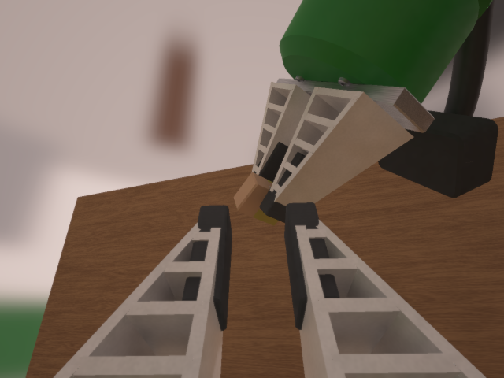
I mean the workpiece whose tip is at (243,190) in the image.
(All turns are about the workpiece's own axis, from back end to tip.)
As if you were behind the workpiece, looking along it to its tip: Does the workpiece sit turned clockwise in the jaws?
No
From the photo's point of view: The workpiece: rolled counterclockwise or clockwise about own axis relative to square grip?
Clockwise
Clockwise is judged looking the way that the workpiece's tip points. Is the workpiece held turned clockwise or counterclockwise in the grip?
Counterclockwise
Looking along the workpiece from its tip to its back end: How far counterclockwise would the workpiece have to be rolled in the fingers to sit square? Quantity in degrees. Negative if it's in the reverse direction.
12.4
